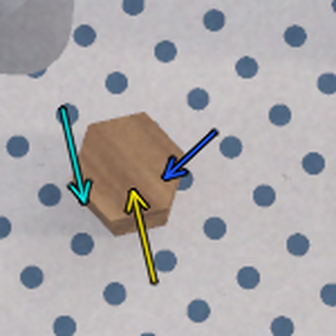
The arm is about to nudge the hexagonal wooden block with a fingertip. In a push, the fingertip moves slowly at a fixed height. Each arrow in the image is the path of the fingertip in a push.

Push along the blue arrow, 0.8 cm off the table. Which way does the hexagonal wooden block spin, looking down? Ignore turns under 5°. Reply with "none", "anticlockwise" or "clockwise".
clockwise
